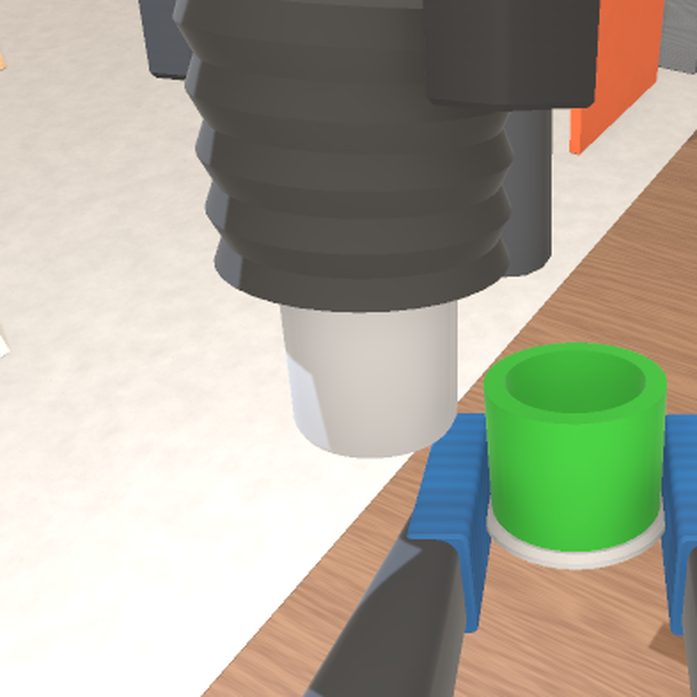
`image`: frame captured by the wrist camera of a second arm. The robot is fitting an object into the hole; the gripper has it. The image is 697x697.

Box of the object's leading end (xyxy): [299, 379, 453, 458]
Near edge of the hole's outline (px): [584, 412]
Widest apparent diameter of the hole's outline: 141 px
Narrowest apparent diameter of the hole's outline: 63 px
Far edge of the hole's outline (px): [567, 350]
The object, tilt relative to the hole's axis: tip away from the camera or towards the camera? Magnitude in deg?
Away, 3 deg
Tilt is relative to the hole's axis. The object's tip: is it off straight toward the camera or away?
Away, by 3°.
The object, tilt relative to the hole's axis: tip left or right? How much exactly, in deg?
Left, 4 deg
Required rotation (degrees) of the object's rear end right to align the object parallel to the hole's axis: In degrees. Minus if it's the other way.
-4
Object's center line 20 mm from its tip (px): [367, 254]
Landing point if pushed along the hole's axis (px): [384, 460]
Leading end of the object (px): [377, 415]
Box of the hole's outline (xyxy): [504, 350, 645, 412]
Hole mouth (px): [575, 379]
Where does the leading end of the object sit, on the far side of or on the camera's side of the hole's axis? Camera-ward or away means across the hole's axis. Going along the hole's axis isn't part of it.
Camera's side
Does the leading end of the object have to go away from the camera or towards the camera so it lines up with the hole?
Away
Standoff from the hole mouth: 6.2 mm
